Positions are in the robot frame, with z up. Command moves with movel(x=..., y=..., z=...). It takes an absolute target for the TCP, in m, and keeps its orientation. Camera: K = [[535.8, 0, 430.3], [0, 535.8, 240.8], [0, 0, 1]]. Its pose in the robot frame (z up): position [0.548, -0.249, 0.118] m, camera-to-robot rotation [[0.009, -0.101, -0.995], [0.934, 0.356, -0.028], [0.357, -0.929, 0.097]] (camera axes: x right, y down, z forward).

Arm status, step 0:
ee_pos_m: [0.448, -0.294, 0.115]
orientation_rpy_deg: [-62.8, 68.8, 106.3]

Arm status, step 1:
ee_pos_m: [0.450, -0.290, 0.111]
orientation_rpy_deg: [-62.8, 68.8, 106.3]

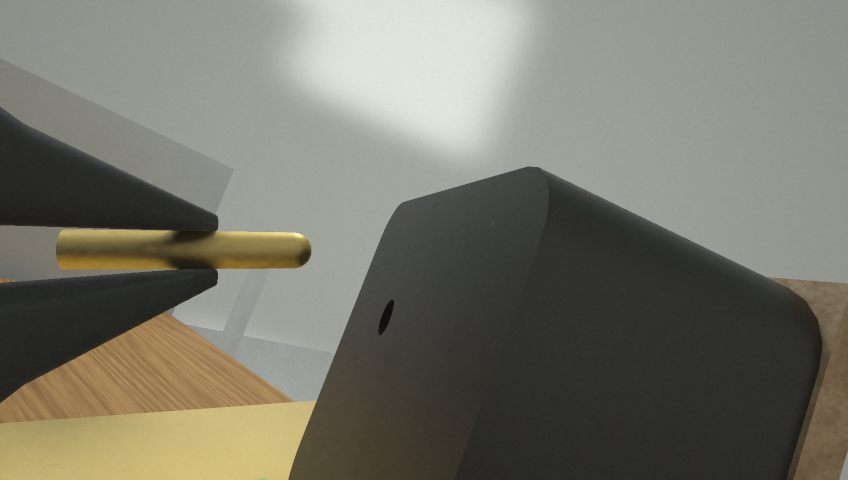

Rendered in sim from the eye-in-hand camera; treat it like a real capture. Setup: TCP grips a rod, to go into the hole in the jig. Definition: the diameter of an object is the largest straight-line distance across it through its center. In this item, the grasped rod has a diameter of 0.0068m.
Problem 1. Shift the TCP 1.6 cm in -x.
movel(x=0.434, y=-0.290, z=0.111)
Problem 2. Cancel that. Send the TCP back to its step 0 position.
movel(x=0.448, y=-0.294, z=0.115)
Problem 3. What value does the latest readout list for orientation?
[-62.8, 68.8, 106.3]
